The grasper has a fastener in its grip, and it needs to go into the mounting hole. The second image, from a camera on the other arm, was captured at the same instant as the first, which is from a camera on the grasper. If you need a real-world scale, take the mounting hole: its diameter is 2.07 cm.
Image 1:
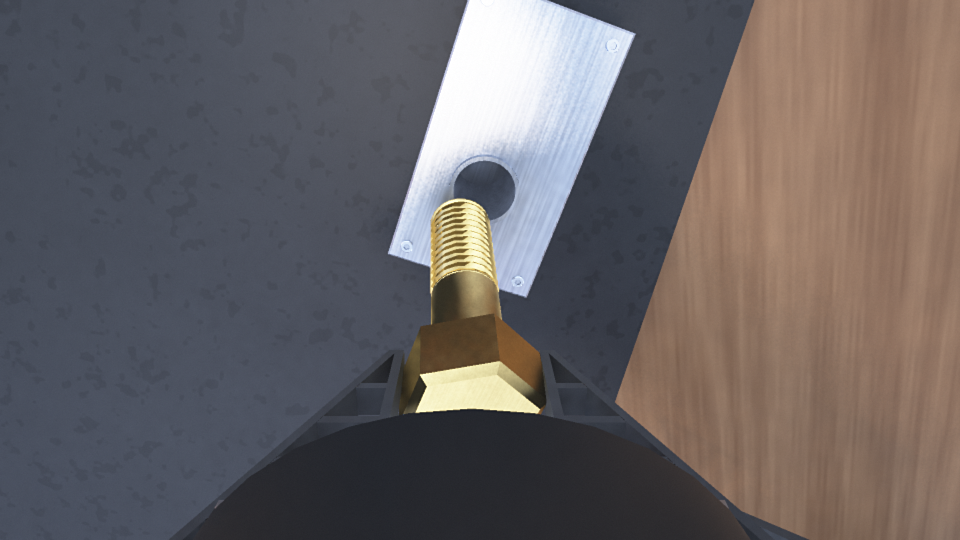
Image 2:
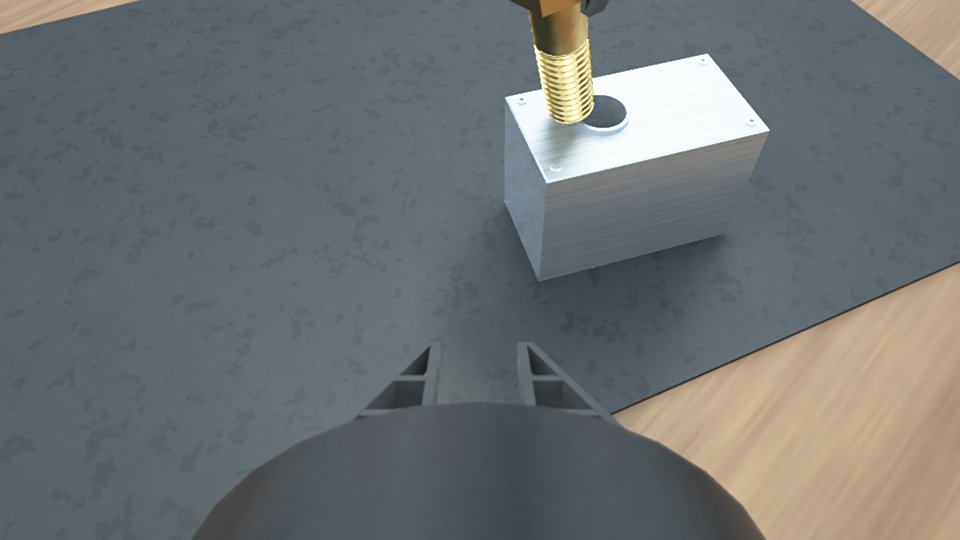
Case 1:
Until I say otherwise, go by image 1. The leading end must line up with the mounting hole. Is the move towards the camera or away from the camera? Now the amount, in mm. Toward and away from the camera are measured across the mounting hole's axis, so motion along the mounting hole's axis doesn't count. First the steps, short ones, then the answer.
Image 1: leading end at [459, 222], mounting hole at [484, 191]
Image 2: leading end at [570, 105], mounting hole at [601, 111]
Let g be the gap along the axis, d the offset away from image 1's camera, and s the offset to the right in image 1
s ≈ -8.2 mm
In image 1 it looks 9.7 mm out along the axis: 0.27 g + 0.96 d + 0.07 s = 9.7
In image 2 it looks 0.9 mm out along the axis: 0.76 g - 0.48 d - 0.44 s = 0.9
Solving: g = 2.7 mm, d = 9.9 mm
Answer: Towards, 9.9 mm
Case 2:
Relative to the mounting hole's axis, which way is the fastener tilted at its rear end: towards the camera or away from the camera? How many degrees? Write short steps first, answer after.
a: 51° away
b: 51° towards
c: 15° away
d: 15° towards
If it were straight, the fastener would be seen about 18° from end-on
It's seen about 33° from end-on
Its rear end leans 33 - 18 = 15° away from the camera, so its leading end points towards the camera
Answer: c
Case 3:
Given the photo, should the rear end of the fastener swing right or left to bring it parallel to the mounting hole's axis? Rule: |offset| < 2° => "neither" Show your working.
Leading end at [459, 222]
50 mm back along its center line: [466, 322]
If it were straight, that would be at [456, 281]
The difference has a component of 9.3 px right
At about 3.72 px/mm, that's 9.3 / 3.72 = 2.5 mm
Its rear end leans asin(2.5 / 50) = 3° that way, so its leading end points left
Answer: Left
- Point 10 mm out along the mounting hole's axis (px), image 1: [485, 199]
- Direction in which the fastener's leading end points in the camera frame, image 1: [-0.05, -0.61, 0.79]
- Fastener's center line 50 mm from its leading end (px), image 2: [557, 12]
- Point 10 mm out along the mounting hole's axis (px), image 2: [604, 91]
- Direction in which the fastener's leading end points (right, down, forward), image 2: [0.21, 0.41, 0.89]
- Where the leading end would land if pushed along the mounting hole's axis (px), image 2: [569, 110]
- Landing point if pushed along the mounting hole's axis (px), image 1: [460, 219]
